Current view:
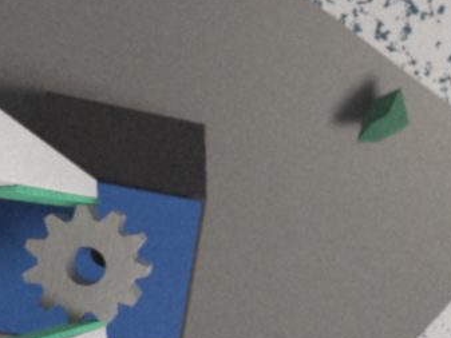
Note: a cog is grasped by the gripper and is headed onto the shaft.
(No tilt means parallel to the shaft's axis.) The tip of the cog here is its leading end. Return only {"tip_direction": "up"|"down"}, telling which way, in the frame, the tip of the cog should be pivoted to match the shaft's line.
{"tip_direction": "down"}
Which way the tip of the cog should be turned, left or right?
It should be turned to the left.
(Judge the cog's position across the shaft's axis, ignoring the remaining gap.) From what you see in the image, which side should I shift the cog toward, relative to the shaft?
The right
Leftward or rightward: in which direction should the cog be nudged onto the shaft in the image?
Rightward
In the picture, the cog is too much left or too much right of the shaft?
Too much left
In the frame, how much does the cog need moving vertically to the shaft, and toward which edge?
2.3 mm, toward the top edge
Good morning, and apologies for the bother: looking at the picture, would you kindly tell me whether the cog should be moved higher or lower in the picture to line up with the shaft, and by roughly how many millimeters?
Higher, by 2.3 mm
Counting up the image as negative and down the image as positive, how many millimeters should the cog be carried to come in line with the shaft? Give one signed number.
-2.3 mm
